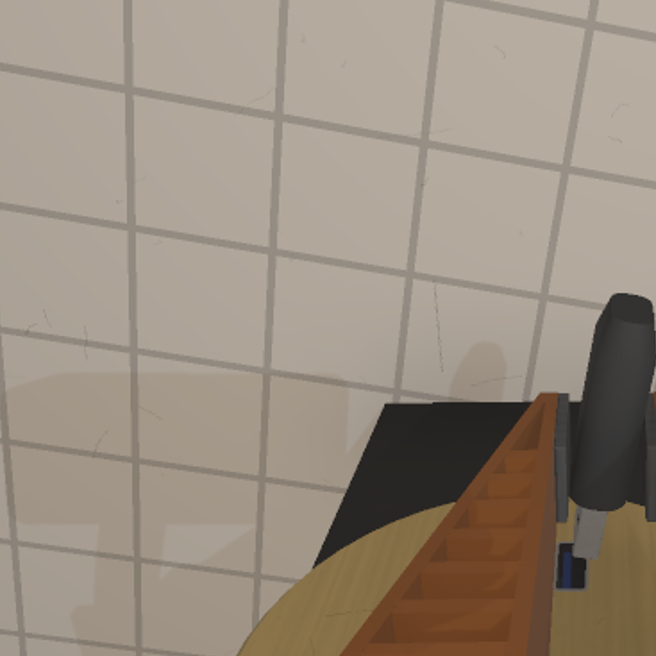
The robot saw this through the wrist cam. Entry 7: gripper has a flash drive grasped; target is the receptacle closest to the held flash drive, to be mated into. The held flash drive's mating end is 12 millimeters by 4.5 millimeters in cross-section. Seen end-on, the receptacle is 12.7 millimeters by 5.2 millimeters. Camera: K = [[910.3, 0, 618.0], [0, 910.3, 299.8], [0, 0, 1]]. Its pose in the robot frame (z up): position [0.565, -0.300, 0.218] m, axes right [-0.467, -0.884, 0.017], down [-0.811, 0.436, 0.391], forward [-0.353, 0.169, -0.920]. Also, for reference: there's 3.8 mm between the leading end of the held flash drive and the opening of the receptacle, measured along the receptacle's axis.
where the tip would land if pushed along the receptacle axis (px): x=586, y=554

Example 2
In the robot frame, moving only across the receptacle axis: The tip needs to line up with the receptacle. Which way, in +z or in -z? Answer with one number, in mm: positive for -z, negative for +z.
-2.9
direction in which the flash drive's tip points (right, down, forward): [-0.18, 0.91, 0.39]
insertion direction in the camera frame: [0.00, 0.92, 0.39]
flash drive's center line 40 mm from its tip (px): x=625, y=343
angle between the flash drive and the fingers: 89.8°

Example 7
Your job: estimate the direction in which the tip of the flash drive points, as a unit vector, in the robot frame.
[-0.79, 0.62, 0.00]
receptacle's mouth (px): x=571, y=565
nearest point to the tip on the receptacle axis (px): x=571, y=548

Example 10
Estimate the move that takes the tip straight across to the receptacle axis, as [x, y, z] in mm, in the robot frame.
[1.2, 2.3, 2.9]

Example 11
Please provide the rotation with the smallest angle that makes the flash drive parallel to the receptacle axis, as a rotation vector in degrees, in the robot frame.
[0, 0, 10]

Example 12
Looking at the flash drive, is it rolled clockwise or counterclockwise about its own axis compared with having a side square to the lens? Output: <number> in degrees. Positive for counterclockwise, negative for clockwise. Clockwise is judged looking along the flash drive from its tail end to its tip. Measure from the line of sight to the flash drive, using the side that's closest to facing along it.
6.3

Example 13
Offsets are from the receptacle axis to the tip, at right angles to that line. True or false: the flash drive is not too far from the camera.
False
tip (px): x=585, y=537

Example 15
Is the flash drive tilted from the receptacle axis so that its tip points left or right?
left

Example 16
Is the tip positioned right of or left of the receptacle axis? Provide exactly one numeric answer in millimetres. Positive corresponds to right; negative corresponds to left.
2.7

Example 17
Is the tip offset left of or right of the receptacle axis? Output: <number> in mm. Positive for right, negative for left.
2.7
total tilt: 10.3°
